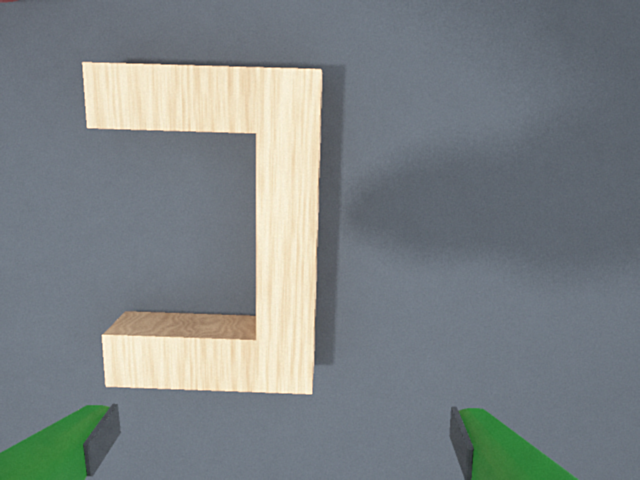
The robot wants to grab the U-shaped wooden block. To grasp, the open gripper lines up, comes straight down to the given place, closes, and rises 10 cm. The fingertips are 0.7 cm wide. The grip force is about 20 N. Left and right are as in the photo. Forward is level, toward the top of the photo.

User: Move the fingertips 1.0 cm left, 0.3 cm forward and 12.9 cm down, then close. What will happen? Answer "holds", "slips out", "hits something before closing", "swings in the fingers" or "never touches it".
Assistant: never touches it
